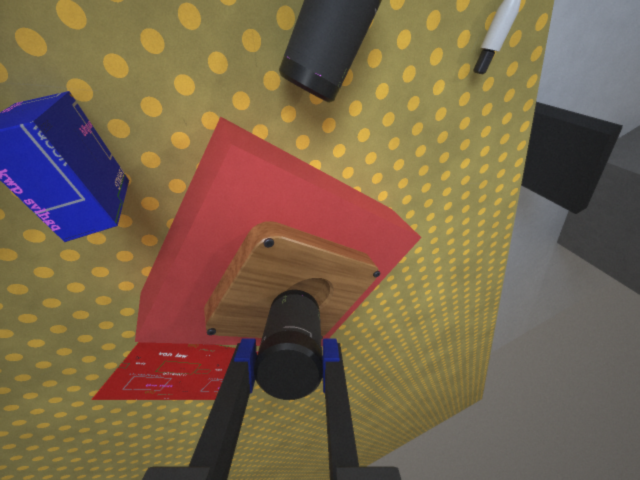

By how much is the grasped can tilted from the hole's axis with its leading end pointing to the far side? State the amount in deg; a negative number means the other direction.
29

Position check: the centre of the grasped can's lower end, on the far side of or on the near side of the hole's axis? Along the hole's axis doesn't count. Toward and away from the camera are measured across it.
near side
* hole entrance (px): [306, 299]
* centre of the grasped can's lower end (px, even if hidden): [295, 310]
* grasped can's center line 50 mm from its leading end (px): [289, 363]
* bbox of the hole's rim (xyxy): [280, 280, 331, 316]
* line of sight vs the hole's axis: 55°
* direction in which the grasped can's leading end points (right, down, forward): [0.00, -0.28, 0.96]
